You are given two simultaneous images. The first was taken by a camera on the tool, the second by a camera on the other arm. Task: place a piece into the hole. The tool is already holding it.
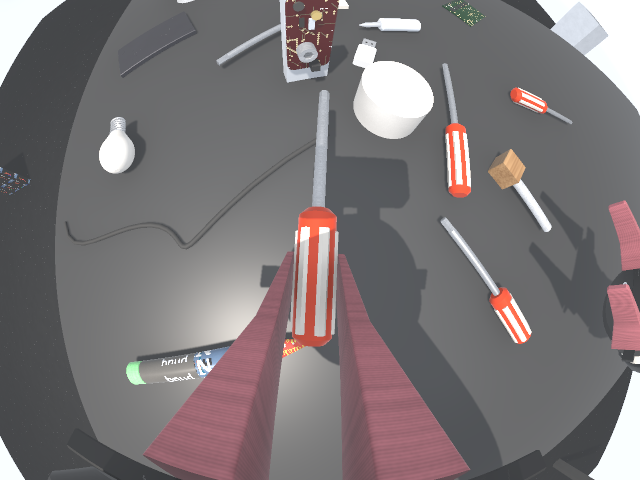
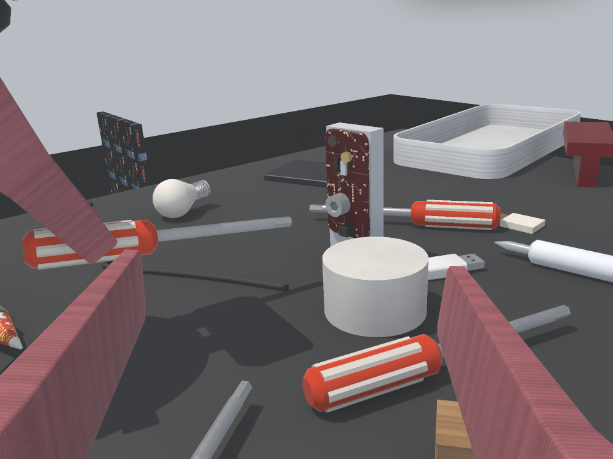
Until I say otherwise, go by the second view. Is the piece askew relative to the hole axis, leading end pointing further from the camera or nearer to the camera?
Nearer

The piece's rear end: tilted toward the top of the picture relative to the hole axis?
Yes

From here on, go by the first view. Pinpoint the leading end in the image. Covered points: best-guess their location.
[324, 92]

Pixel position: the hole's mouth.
[308, 55]

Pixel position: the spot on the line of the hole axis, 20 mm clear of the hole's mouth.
[316, 75]

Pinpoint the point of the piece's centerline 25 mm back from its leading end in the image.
[322, 124]

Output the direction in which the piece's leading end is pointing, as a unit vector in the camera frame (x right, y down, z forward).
[0.05, -0.98, 0.21]

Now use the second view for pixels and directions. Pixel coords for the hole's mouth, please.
[333, 206]

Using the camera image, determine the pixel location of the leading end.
[290, 221]

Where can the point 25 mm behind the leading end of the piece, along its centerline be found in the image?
[247, 225]

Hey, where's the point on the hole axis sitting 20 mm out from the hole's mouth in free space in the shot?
[310, 216]

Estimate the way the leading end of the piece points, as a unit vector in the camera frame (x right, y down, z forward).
[0.89, -0.11, 0.45]

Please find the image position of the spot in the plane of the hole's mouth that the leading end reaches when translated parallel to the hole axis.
[333, 203]

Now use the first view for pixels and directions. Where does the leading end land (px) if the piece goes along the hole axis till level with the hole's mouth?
[308, 53]
